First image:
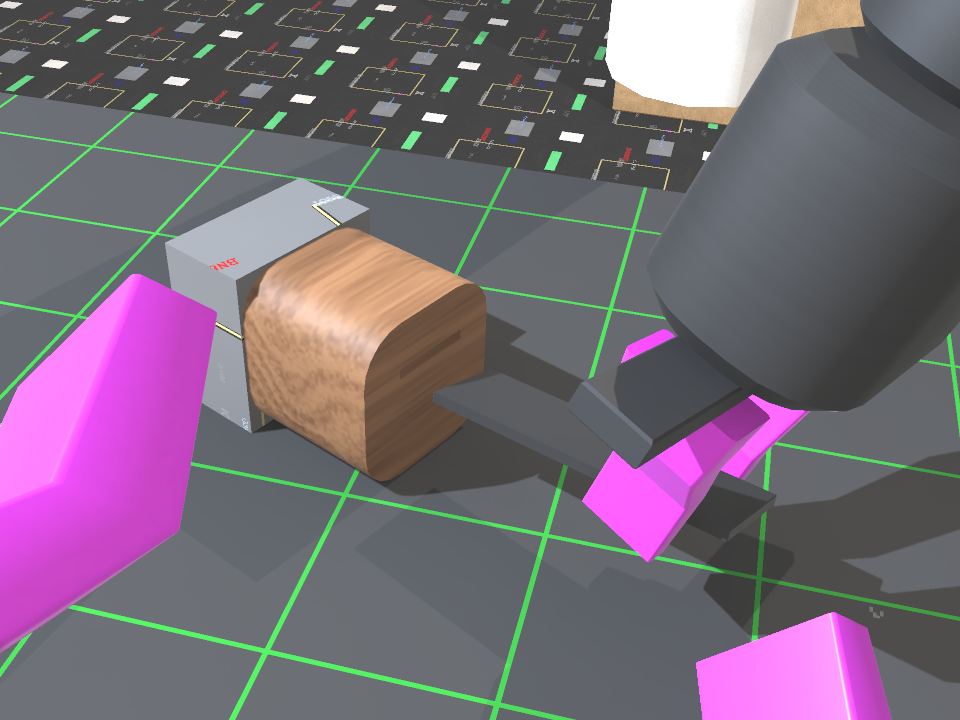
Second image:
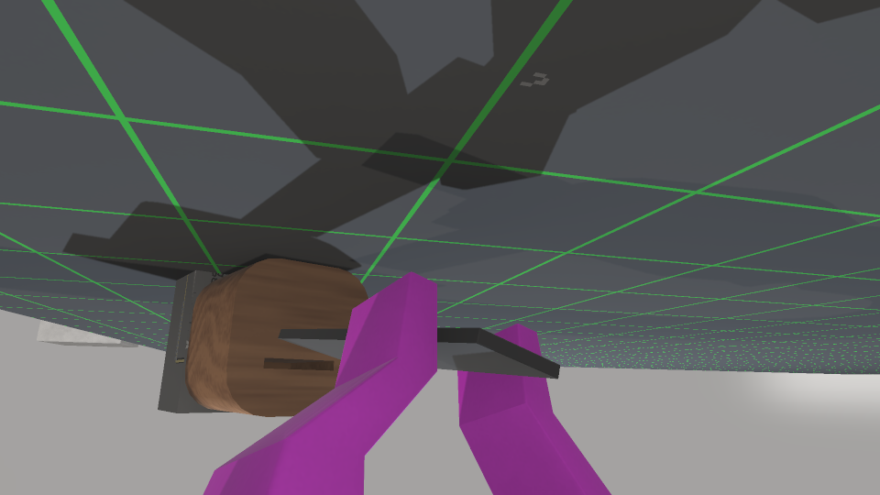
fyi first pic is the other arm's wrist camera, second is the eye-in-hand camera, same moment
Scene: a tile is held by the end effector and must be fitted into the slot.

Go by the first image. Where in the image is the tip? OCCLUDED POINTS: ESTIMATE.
(462, 384)
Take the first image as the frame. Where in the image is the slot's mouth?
(431, 354)
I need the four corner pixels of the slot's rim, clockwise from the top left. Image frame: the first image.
(400, 370), (460, 328), (460, 338), (400, 380)
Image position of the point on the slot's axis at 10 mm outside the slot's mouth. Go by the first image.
(463, 370)
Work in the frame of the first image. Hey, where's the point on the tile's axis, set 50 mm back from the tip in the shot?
(643, 467)
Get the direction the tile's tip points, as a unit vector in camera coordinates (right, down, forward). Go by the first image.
[-0.78, -0.34, 0.53]
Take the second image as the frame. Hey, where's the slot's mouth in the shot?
(300, 364)
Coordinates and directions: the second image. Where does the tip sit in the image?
(313, 345)
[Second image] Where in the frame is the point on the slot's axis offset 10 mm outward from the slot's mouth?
(316, 363)
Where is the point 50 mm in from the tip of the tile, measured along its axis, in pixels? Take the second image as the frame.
(425, 350)
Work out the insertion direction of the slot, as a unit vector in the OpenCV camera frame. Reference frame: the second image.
[-0.64, 0.19, 0.75]
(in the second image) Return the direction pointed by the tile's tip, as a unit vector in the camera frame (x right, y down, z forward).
[-0.64, 0.12, 0.76]
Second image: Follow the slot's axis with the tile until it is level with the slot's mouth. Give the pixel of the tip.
(299, 347)
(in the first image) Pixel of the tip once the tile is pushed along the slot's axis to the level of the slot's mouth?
(433, 369)
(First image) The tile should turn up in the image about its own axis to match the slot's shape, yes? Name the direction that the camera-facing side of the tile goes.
No
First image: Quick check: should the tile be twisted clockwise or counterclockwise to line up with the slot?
counterclockwise
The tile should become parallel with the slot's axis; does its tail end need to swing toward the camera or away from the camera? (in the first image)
Away
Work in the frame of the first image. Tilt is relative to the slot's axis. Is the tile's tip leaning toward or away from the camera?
It's leaning away from the camera.
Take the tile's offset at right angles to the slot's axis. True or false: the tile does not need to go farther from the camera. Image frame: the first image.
True
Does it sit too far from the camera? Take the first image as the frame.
Yes.
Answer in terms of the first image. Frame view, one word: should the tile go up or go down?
up
